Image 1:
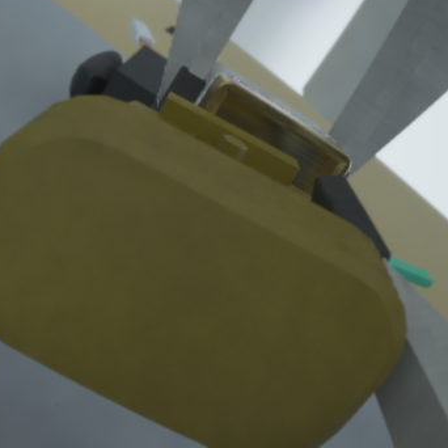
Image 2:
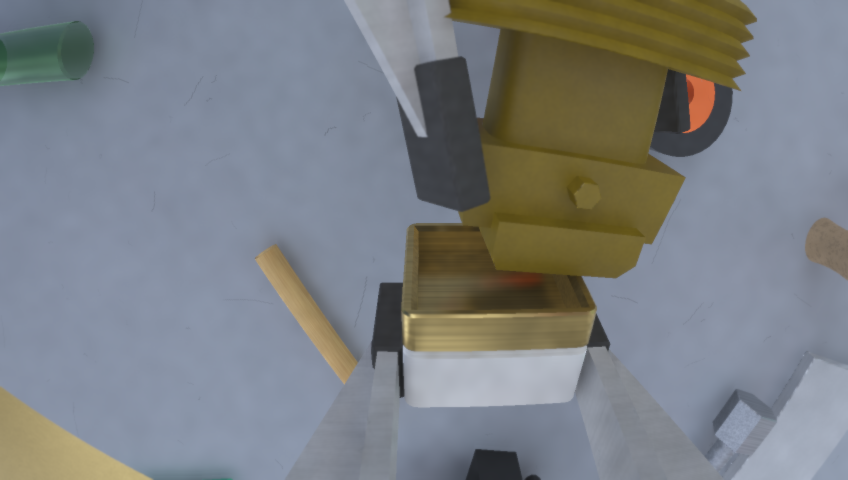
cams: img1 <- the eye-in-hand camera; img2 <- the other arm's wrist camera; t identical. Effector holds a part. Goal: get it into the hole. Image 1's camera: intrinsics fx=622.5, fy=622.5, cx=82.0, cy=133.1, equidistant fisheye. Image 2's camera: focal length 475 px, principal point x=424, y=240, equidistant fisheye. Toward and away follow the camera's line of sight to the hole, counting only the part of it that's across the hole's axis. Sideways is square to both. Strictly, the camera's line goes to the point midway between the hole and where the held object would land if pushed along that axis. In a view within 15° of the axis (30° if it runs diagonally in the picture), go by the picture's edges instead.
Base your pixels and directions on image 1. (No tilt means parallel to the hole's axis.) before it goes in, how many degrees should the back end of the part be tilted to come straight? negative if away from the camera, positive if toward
-5°

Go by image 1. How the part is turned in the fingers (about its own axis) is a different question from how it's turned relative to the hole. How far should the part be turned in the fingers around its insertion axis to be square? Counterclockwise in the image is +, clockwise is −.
27°

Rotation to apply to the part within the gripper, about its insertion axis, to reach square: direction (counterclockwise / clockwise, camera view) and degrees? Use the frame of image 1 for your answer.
counterclockwise, 27°

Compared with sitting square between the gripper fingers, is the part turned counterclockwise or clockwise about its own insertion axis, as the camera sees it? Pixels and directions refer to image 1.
Clockwise

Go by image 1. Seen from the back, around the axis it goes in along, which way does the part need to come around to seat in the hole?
Clockwise

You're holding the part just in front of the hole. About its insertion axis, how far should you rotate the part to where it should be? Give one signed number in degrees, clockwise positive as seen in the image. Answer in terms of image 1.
+4°

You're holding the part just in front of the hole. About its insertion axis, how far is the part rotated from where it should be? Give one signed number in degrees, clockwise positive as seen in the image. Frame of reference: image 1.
-4°

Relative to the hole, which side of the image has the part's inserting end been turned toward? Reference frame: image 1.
Right

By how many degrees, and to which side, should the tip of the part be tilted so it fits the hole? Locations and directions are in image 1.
7° to the left

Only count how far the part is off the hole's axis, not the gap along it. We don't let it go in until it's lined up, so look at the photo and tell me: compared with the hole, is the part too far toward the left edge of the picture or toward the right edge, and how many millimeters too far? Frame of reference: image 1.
Toward the left edge, 8.6 mm

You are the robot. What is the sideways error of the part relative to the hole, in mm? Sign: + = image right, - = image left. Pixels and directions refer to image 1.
-8.6 mm

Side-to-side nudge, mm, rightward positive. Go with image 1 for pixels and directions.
8.6 mm

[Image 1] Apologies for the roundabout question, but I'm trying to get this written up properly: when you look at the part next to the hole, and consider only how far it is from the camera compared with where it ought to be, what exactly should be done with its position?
Move it farther from the camera

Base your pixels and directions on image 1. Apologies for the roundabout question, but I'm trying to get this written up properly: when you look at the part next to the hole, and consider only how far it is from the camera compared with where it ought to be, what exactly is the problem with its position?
It's too close to the camera
